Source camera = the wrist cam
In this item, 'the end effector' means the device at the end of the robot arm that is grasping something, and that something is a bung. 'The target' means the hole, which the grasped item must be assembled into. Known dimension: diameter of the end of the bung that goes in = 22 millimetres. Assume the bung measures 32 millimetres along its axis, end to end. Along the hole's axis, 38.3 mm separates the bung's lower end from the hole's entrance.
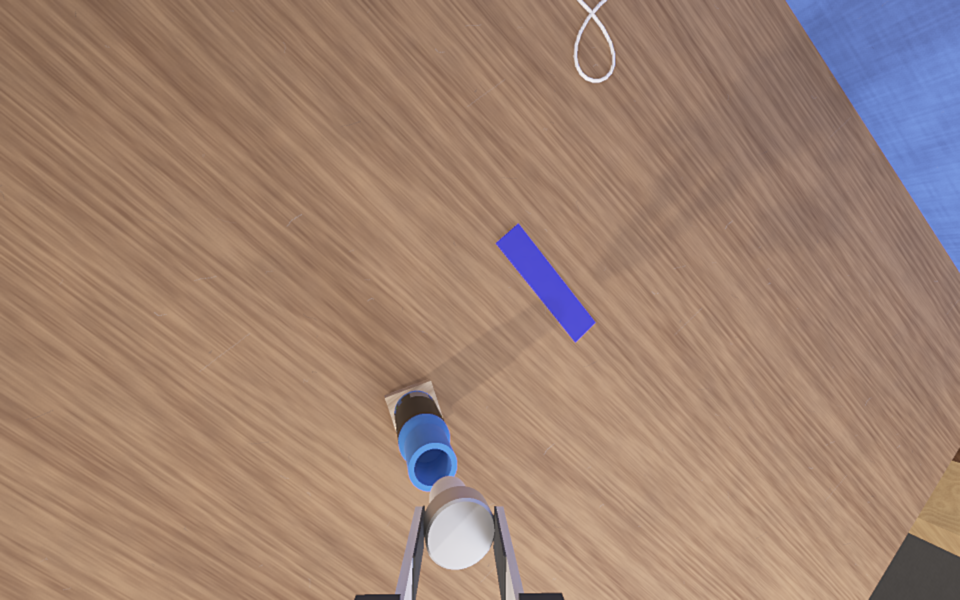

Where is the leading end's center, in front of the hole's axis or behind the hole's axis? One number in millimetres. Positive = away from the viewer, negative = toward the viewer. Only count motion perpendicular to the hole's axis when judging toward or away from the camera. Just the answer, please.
-3
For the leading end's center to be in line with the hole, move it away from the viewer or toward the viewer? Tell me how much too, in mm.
Away, 3 mm
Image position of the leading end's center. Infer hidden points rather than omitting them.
(447, 494)
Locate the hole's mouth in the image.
(433, 467)
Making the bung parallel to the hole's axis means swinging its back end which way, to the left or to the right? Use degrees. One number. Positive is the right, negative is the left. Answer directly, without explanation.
0
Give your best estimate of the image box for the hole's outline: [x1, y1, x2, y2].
[414, 448, 451, 486]
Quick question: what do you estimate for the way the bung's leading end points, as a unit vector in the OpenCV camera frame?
[-0.25, -0.03, 0.97]
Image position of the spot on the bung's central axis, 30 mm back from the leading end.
(460, 532)
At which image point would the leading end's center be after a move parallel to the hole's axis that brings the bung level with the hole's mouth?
(436, 460)
